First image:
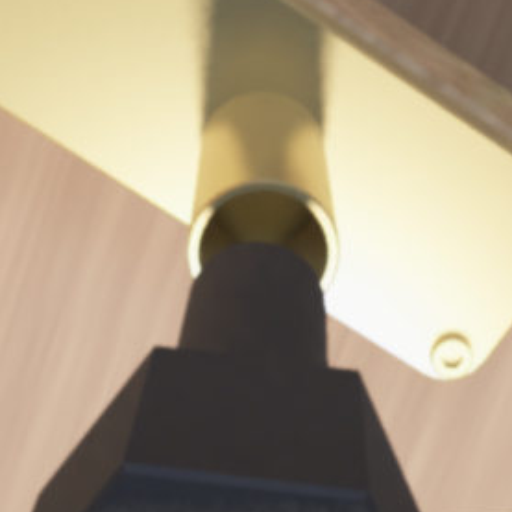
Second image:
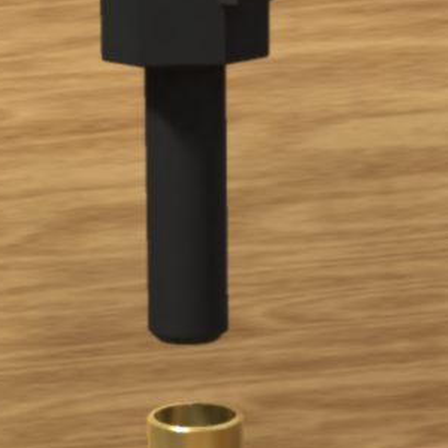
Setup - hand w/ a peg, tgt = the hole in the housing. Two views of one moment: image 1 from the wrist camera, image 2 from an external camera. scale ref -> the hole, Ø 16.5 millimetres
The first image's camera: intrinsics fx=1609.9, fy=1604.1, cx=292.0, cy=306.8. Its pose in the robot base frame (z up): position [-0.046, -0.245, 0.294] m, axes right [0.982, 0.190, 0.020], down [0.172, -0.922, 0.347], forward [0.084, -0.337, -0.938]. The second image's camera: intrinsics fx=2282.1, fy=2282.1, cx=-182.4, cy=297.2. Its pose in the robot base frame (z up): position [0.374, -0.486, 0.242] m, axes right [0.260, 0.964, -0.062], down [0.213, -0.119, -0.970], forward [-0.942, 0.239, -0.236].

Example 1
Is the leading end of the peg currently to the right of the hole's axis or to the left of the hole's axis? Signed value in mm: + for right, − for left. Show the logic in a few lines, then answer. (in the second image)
Tip at (188, 338), hole at (194, 415)
Gap along the axis ≈ 15.9 mm
Pushed straight in, it lands at (190, 415)
Its miss has a component of 4.8 px left
Scale that way ≈ 5.04 px/mm
Offset = 4.8 / 5.04 = 1.0 mm
Answer: -1.0

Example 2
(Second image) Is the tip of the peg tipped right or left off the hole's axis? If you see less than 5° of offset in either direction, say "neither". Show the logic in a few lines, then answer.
Tip at (188, 338)
50 mm back along its center line: (185, 88)
If it were straight, that would be at (182, 90)
The difference has a component of 3.0 px right
At about 5.2 px/mm, that's 3.0 / 5.2 = 0.6 mm
Its back end leans asin(0.6 / 50) = 1° that way, so its tip points left
Answer: neither

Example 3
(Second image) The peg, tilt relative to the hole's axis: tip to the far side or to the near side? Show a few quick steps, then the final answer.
If it were straight, the peg would be seen about 75° from end-on
It's seen about 77° from end-on
Its back end leans 77 - 75 = 2° to the far side, so its tip points to the near side
Answer: near side
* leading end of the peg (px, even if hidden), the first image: (257, 302)
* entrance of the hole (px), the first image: (263, 253)
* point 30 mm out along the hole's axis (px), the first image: (264, 342)
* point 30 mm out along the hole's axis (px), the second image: (191, 270)
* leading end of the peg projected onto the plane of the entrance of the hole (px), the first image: (257, 258)
